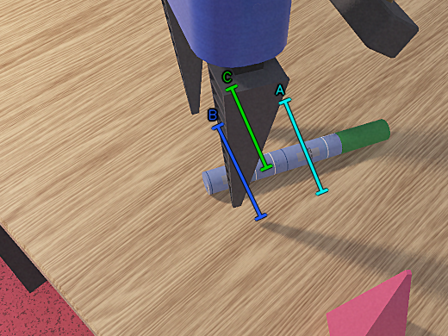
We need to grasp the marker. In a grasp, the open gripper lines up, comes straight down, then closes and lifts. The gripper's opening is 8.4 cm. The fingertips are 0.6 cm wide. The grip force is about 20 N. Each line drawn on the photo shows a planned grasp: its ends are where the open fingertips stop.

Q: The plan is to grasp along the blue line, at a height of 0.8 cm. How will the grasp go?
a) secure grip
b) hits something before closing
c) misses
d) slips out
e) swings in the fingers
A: a
